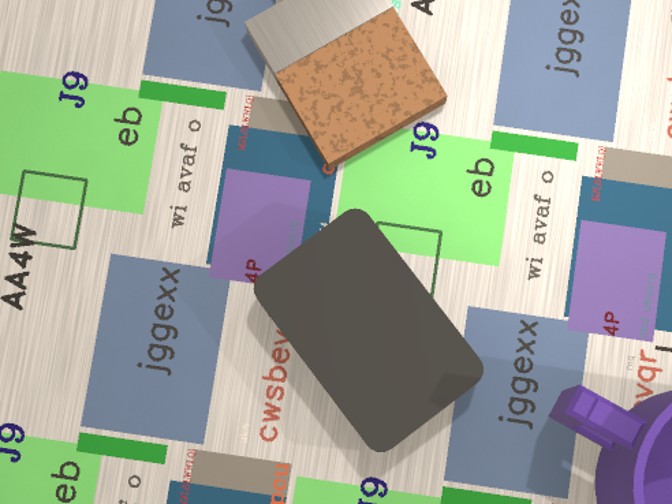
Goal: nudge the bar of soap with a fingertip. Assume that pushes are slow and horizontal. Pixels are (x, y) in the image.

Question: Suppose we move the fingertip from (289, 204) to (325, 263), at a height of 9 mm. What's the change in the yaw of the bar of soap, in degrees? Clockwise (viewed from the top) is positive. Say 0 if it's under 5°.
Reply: 0
